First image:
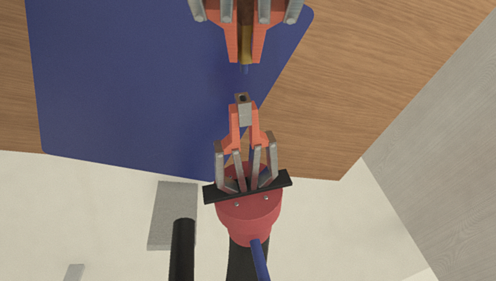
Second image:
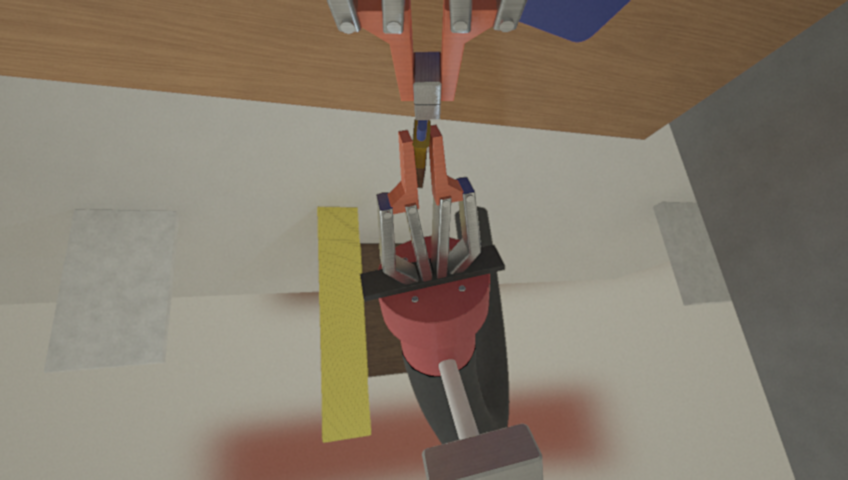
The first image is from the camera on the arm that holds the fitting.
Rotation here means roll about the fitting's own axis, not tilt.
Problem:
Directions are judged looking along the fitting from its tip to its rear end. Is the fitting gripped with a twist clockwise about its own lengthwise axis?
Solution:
Yes
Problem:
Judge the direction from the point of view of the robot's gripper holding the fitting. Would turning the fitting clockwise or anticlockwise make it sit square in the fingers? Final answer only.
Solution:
Clockwise
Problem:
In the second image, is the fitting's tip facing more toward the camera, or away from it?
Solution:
Toward
